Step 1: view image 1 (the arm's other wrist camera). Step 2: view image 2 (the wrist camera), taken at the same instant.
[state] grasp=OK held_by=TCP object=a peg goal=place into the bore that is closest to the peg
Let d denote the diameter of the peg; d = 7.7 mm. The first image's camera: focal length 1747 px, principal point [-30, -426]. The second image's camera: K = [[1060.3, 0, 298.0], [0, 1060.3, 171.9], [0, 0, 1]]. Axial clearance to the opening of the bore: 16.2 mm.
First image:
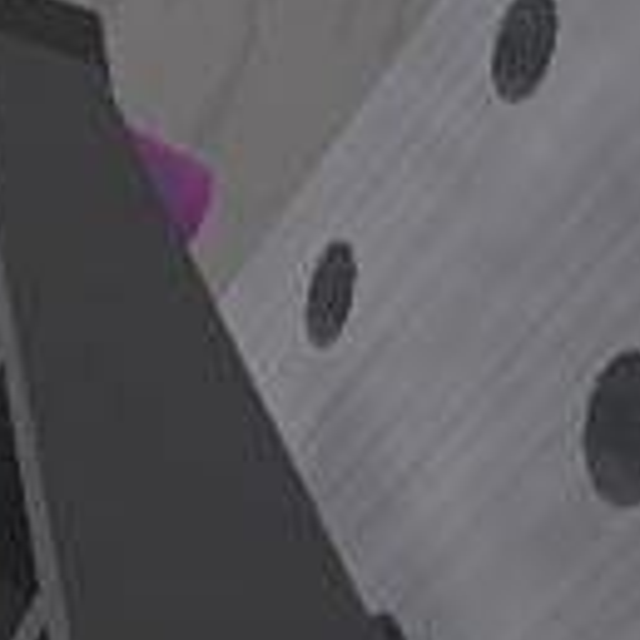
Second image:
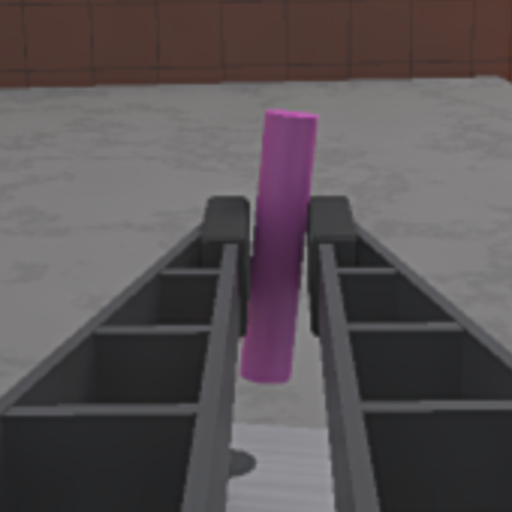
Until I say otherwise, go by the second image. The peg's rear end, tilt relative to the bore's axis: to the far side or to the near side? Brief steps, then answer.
Tip at [265, 375]
30 mm back along its center line: [285, 175]
If it were straight, that would be at [262, 177]
The difference has a component of 3.8 px to the far side
At about 1.65 px/mm, that's 3.8 / 1.65 = 2.3 mm
Its rear end leans asin(2.3 / 30) = 4° that way, so its tip points to the near side
Answer: far side

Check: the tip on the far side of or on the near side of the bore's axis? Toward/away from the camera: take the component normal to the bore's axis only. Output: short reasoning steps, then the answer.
The second image: tip at [265, 375], bore at [227, 463]
The first image: tip at [189, 210], bore at [330, 293]
Let g be the gap along the axis, d the offset away from the second image's camera, and s the offset to the right in the second image
s ≈ 5.9 mm
In the second image it looks 12.3 mm out along the axis: 0.88 g + 0.48 d - 0.01 s = 12.3
In the first image it looks -2.6 mm across the axis (down is positive): -0.57 d - 0.82 s = -2.6
Solving: g = 16.2 mm, d = -3.9 mm
Answer: near side

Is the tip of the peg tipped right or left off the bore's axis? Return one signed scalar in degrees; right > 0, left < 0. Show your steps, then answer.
Tip at [265, 375]
30 mm back along its center line: [285, 175]
If it were straight, that would be at [262, 177]
The difference has a component of 23.7 px right
At about 7.03 px/mm, that's 23.7 / 7.03 = 3.4 mm
Its rear end leans asin(3.4 / 30) = 7° that way, so its tip points left
Answer: -7

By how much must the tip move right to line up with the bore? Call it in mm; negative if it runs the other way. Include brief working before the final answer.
Tip at [265, 375], bore at [227, 463]
Gap along the axis ≈ 16.2 mm
Pushed straight in, it lands at [266, 475]
Its miss has a component of 38.5 px right
Scale that way ≈ 6.56 px/mm
Offset = 38.5 / 6.56 = 5.9 mm
Answer: -5.9
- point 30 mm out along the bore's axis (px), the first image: [3, 183]
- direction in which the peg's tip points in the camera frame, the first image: [0.88, 0.47, 0.07]
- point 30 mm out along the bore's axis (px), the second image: [223, 278]
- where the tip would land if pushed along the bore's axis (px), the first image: [370, 271]

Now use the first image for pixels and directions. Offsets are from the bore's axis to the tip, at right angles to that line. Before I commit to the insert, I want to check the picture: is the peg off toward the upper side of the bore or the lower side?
It's off toward the upper side in the picture.

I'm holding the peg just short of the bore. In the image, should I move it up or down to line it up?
down

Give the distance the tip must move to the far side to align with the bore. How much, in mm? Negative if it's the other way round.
6.5

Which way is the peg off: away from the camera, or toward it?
toward
